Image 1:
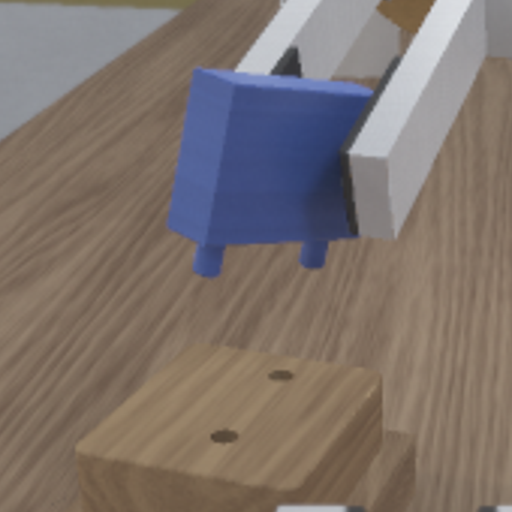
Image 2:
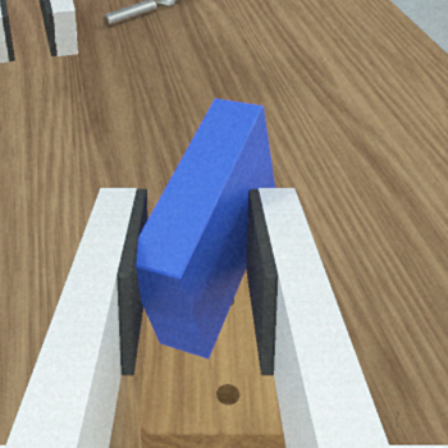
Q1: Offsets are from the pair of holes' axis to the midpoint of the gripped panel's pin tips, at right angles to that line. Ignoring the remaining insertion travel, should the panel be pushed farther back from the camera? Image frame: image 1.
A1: No.

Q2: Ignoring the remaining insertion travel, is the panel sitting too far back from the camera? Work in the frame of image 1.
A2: Yes.

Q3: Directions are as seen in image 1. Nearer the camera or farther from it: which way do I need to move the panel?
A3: Nearer the camera.

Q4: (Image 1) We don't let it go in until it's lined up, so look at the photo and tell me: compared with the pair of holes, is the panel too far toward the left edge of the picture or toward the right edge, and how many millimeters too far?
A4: Toward the right edge, 2.5 mm

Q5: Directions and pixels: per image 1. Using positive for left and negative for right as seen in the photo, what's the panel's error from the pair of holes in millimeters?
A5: -2.5 mm

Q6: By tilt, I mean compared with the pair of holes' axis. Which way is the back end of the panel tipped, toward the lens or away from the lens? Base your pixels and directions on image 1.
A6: Away from the lens

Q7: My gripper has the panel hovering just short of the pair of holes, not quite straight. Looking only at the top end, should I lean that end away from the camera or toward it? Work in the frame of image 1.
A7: Toward the camera.

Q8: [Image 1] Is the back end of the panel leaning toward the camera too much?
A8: No

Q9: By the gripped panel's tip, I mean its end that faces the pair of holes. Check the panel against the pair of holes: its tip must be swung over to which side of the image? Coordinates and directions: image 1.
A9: Right

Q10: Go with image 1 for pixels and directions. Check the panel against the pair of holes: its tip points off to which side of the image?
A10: Left
